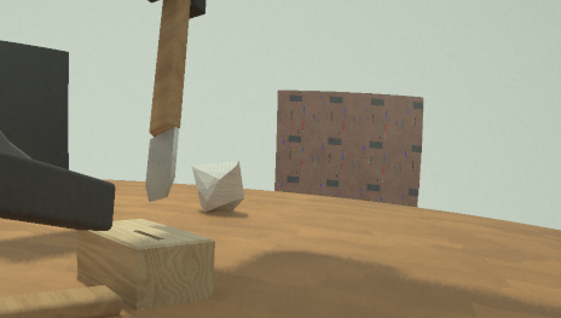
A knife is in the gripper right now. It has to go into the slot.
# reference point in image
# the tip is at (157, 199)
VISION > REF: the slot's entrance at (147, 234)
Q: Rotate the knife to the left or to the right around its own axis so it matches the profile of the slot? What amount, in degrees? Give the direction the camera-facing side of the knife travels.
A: 0 degrees
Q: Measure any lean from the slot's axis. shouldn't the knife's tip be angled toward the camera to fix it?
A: no
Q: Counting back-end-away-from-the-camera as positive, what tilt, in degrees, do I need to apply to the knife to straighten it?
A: -20 degrees
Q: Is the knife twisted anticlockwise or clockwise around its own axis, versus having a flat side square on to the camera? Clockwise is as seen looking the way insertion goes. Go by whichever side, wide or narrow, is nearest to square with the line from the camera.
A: Anticlockwise
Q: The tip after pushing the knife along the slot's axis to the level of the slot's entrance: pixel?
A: (157, 227)
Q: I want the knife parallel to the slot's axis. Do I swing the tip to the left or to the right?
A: Right
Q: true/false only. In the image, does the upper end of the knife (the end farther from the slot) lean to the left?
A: false
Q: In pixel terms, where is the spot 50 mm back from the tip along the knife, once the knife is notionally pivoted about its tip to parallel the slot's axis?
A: (159, 87)
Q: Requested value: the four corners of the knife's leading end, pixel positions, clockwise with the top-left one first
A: (148, 201), (165, 196), (167, 197), (151, 202)
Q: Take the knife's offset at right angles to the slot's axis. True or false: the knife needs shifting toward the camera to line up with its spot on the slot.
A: True
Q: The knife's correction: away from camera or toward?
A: Toward the camera.
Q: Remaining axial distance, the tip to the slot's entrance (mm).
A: 12.6 mm
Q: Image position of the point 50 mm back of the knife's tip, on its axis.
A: (167, 98)
